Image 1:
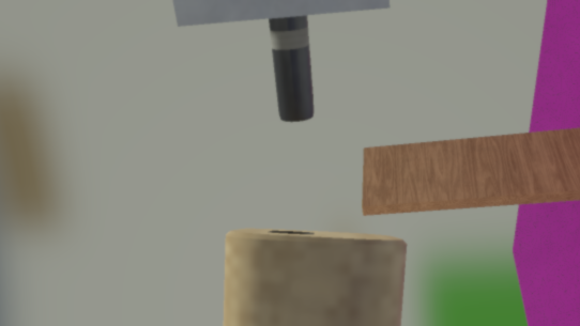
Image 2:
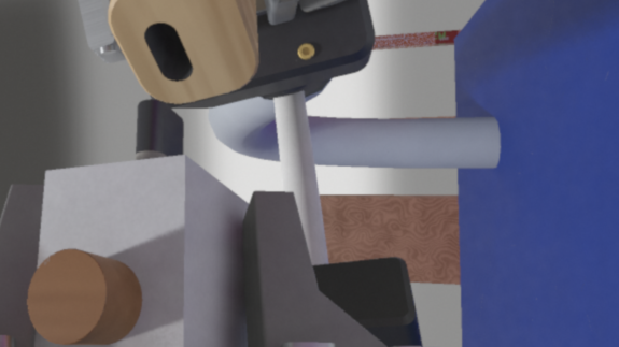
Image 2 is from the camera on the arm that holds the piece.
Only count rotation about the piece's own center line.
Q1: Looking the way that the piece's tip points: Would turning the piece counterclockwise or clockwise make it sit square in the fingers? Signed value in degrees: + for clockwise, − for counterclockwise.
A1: 25
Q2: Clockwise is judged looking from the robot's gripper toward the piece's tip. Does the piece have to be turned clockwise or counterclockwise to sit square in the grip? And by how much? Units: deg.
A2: Clockwise, 25°
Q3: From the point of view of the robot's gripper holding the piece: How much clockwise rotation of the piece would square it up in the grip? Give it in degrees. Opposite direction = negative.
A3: 25
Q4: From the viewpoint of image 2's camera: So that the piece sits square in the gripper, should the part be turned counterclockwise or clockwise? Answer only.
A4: Clockwise
